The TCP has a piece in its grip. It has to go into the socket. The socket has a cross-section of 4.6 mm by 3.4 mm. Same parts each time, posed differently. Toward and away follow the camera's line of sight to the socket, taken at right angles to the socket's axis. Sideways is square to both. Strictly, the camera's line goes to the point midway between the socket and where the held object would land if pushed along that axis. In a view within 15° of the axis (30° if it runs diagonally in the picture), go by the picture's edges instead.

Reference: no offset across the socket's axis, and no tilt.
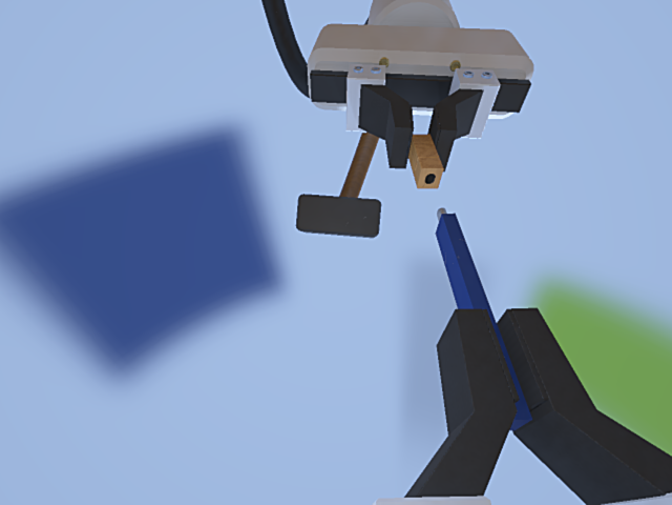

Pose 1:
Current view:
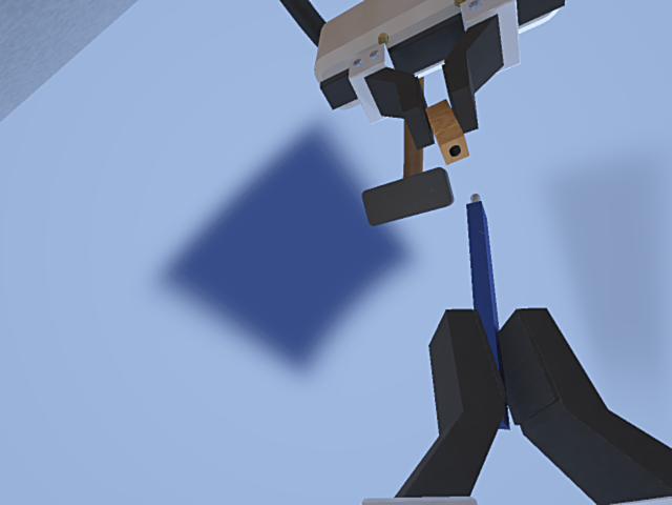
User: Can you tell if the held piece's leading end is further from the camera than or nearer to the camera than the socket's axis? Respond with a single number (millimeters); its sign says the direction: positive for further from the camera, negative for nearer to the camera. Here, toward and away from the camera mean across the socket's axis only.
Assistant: 5.3

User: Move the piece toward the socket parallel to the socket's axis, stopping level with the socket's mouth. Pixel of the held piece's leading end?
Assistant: (459, 161)

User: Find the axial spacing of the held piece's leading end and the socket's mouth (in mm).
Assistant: 18.3 mm

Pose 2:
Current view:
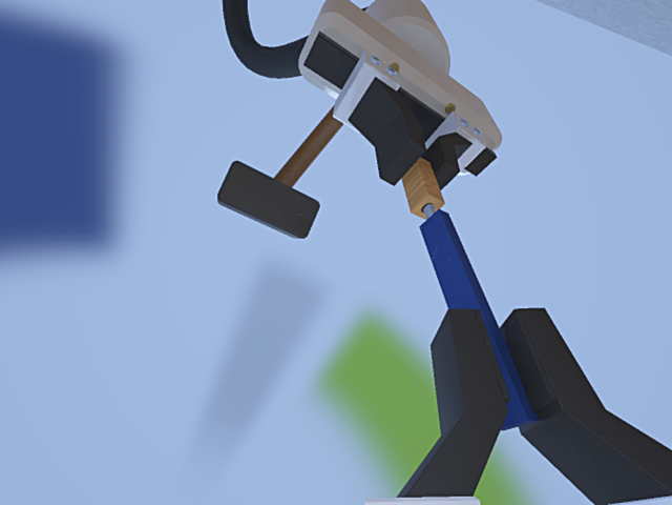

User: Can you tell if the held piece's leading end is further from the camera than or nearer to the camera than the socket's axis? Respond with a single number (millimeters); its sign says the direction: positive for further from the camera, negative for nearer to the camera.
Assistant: -3.9

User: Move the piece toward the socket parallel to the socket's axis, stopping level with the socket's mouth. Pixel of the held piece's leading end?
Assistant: (426, 200)

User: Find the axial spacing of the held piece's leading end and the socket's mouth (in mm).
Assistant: 3.8 mm

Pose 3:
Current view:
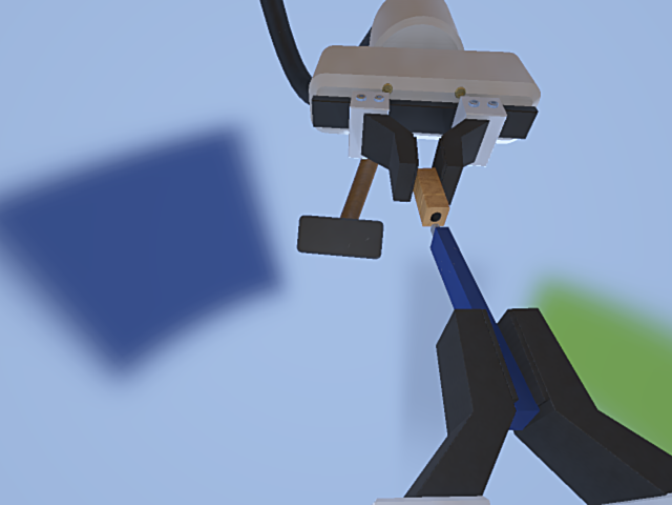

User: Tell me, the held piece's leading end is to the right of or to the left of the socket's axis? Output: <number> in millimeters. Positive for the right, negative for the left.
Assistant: -1.4

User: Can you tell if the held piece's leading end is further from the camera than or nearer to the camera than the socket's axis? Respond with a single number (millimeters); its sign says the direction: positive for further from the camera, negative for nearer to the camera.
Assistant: -0.8

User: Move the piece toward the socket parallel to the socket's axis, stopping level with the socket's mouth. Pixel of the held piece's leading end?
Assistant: (431, 217)

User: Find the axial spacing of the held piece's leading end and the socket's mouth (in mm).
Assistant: 5.4 mm

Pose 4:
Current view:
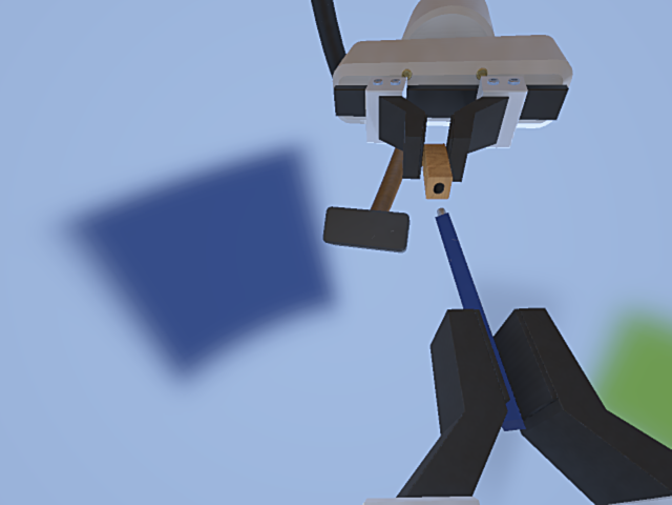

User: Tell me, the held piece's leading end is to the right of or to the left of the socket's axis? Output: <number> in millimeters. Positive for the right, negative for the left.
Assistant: -0.4

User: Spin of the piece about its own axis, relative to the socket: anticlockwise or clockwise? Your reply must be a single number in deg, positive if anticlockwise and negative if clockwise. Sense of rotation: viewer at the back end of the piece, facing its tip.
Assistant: 23

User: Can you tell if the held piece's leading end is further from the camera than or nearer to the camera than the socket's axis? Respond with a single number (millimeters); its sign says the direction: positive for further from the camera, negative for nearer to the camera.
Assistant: 1.7

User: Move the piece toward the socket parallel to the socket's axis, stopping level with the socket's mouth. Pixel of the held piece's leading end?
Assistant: (438, 192)

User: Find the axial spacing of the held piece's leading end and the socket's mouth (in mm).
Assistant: 10.9 mm

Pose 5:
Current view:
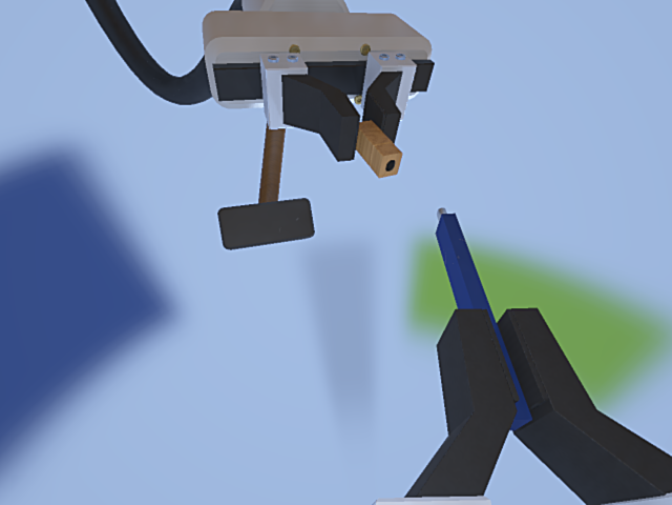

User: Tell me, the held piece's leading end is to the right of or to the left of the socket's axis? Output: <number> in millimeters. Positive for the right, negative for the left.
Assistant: 2.3

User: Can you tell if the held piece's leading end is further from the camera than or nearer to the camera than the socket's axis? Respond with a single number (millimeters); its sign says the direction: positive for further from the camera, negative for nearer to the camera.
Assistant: 8.8

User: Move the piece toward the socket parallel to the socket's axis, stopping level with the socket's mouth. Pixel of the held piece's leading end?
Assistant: (405, 173)

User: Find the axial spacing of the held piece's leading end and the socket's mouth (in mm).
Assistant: 22.6 mm

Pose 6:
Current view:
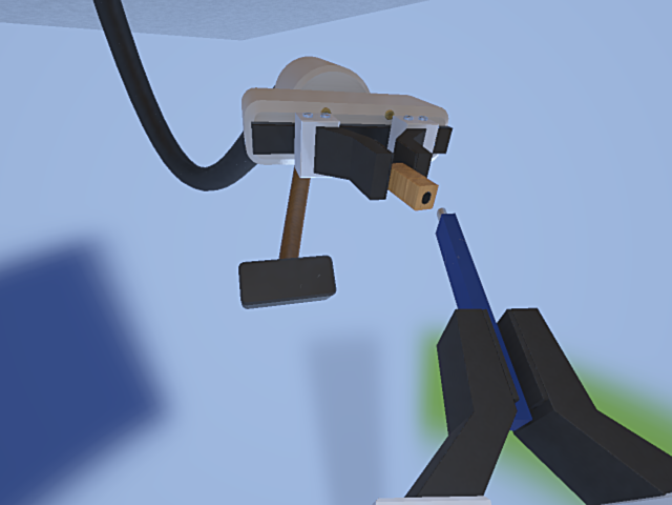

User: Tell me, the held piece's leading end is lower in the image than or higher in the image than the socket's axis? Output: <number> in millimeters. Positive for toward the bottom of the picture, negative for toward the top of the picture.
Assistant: 1.0

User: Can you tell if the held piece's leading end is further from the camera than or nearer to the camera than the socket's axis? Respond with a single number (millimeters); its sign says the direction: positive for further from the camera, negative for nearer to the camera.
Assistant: 0.6

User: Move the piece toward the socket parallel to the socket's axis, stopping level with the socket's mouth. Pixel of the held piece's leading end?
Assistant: (425, 201)

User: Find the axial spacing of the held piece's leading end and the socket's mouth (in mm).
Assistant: 8.7 mm
